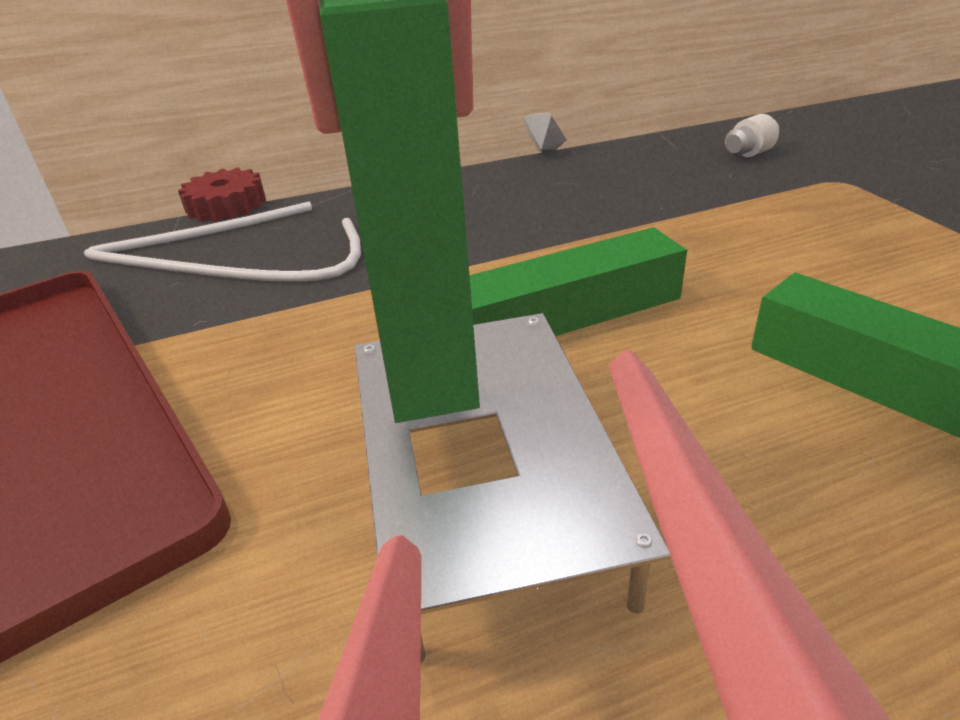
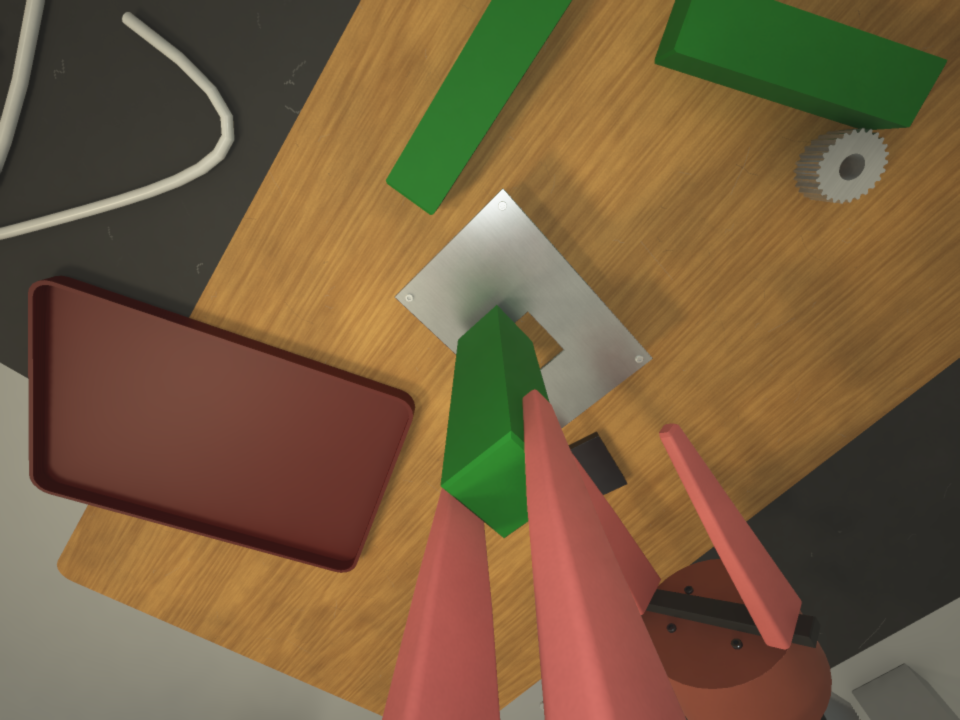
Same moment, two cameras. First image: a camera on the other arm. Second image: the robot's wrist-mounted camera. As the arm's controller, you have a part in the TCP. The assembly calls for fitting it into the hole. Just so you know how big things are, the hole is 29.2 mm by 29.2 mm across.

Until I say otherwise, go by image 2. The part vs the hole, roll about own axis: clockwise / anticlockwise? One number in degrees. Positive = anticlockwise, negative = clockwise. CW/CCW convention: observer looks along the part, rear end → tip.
0

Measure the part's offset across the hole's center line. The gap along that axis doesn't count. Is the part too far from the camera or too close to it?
Too close to the camera, by 12 mm.

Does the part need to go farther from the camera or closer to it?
Farther from the camera, by 12 mm.
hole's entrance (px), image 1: (461, 450)
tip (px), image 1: (432, 391)
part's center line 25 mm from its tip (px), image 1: (423, 327)
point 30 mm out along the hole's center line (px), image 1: (453, 375)
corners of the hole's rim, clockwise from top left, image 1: (409, 428), (496, 412), (518, 475), (421, 494)
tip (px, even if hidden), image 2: (495, 339)
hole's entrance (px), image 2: (525, 349)
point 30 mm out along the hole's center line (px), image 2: (531, 373)
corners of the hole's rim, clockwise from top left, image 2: (486, 348), (527, 312), (564, 349), (523, 383)
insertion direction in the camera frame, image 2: [0.00, -0.40, 0.91]
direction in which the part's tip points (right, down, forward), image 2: [0.00, -0.40, 0.91]
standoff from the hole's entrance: 10 mm
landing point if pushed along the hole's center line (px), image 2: (494, 332)
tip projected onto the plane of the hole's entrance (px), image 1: (435, 415)
